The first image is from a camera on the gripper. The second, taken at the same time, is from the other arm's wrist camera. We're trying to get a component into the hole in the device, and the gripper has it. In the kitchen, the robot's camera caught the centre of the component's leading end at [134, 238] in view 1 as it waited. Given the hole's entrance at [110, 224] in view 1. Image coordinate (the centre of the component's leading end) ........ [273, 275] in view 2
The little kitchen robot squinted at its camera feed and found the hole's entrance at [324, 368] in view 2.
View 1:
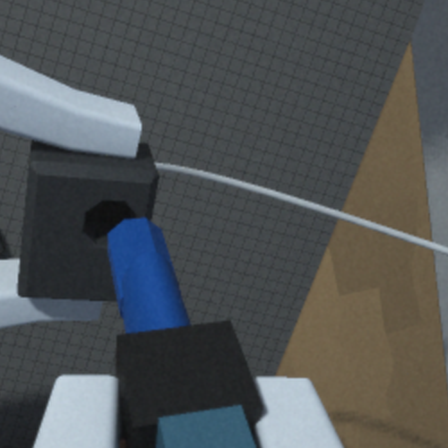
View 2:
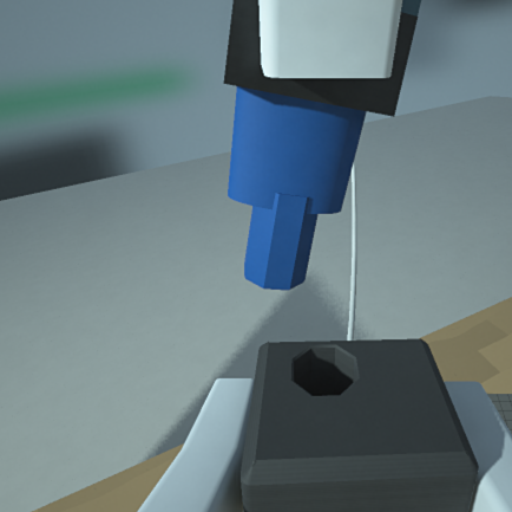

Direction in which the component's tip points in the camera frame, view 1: [-0.18, -0.53, 0.83]
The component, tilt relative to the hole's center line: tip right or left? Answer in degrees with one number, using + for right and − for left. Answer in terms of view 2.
-10
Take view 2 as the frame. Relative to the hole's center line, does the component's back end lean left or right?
Right
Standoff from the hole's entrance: 21 mm
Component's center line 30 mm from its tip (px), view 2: [301, 115]
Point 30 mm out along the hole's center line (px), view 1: [122, 304]
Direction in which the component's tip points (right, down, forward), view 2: [-0.19, 0.94, 0.27]
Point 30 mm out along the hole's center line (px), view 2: [328, 238]
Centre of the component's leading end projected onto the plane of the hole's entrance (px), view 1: [123, 189]
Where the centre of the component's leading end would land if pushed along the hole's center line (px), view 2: [276, 363]
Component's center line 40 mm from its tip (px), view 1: [179, 420]
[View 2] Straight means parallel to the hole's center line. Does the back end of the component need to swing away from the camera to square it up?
No
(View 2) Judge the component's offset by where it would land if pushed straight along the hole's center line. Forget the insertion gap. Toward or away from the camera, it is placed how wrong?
Too far away from the camera
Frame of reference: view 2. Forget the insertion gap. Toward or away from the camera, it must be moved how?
Toward the camera
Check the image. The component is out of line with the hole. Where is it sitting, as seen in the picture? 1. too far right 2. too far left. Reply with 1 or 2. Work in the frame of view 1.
1
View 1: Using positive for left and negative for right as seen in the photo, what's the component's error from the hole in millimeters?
-5 mm
